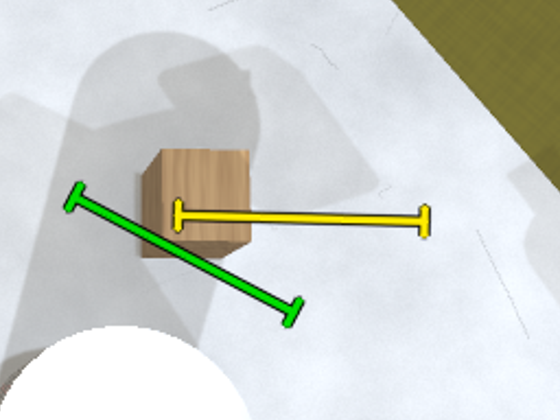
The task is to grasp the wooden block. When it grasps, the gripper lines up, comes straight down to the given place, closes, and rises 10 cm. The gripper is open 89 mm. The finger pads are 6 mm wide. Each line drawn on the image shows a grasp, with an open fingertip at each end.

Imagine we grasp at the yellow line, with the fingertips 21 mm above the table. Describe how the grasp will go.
A finger hits the wooden block on the way in.
